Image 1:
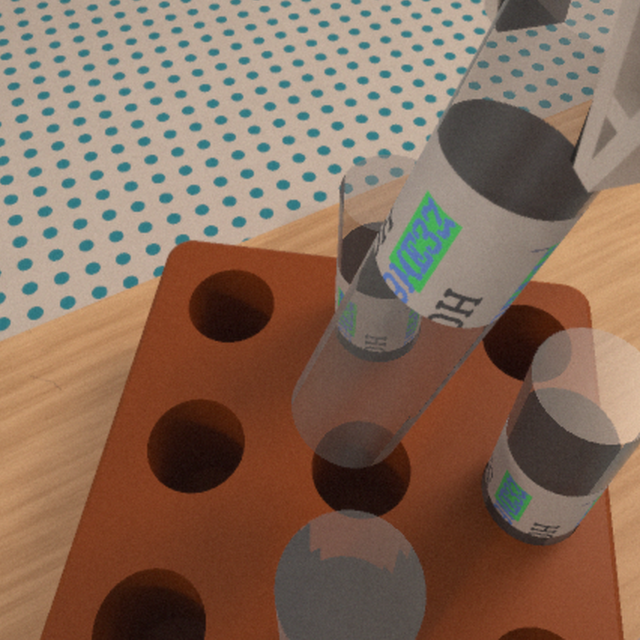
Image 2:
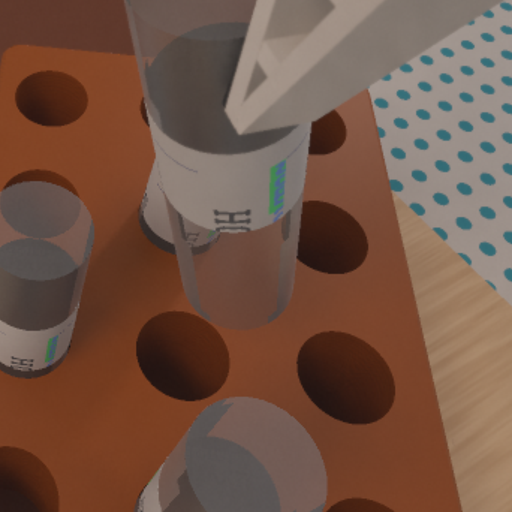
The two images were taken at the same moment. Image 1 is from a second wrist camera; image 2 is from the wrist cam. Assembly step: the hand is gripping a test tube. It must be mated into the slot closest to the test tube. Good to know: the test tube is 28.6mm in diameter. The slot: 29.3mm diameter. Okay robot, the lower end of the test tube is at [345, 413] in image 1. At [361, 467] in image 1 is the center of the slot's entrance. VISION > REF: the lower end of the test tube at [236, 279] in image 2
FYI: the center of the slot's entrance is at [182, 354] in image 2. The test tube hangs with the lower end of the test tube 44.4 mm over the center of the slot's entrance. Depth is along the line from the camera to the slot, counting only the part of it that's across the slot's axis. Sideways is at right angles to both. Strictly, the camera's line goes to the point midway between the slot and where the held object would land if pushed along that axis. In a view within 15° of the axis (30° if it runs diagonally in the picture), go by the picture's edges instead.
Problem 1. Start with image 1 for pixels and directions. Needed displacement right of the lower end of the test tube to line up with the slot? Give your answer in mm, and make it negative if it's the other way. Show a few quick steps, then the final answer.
Bottom at [345, 413], slot at [361, 467]
Gap along the axis ≈ 44.4 mm
Pushed straight in, it lands at [340, 481]
Its miss has a component of 19.1 px left
Scale that way ≈ 3.43 px/mm
Offset = 19.1 / 3.43 = 5.6 mm
Answer: +5.6
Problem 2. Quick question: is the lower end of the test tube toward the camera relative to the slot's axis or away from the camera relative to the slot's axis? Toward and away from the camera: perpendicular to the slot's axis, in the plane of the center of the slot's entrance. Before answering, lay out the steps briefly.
Image 1: bottom at [345, 413], slot at [361, 467]
Image 2: bottom at [236, 279], slot at [182, 354]
Let g be the gap along the axis, d the offset away from image 1's camera, and s the offset to the right in image 1
s ≈ -5.6 mm
In image 1 it looks 12.0 mm out along the axis: 0.37 g + 0.93 d + 0.03 s = 12.0
In image 2 it looks 24.9 mm out along the axis: 0.42 g - 0.8 d - 0.43 s = 24.9
Solving: g = 44.6 mm, d = -4.7 mm
Answer: toward
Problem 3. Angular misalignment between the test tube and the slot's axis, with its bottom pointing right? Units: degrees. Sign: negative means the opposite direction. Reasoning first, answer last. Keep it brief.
Bottom at [345, 413]
50 mm back along its center line: [422, 297]
If it were straight, that would be at [353, 303]
The difference has a component of 68.5 px right
At about 4.96 px/mm, that's 68.5 / 4.96 = 13.8 mm
Its upper end leans asin(13.8 / 50) = 16° that way, so its bottom points left
Answer: -16
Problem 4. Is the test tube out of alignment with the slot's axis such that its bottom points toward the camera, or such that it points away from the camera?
toward
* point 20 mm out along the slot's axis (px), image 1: [364, 439]
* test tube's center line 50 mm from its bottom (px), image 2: [232, 194]
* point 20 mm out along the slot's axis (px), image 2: [196, 329]
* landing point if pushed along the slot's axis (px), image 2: [199, 342]
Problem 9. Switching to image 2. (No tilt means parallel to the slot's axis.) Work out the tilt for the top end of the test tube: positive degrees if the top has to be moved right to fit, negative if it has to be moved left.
+11°
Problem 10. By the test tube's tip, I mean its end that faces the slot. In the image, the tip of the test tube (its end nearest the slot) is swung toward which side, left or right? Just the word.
right
